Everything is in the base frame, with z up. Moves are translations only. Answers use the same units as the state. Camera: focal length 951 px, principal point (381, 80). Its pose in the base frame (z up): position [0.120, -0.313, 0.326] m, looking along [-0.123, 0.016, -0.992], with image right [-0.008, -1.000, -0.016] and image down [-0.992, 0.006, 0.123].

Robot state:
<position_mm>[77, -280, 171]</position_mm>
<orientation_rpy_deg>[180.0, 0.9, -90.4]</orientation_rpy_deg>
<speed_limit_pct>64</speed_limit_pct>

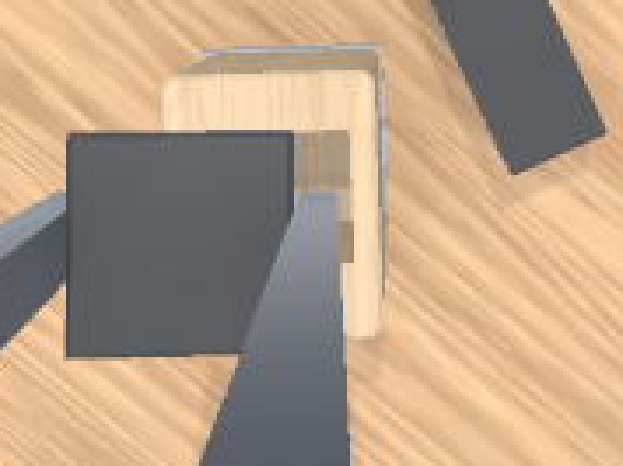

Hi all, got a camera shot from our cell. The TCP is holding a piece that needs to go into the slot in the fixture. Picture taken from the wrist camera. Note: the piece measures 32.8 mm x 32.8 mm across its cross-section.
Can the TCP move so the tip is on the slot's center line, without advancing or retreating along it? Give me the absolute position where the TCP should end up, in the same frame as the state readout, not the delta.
[67, -289, 171]
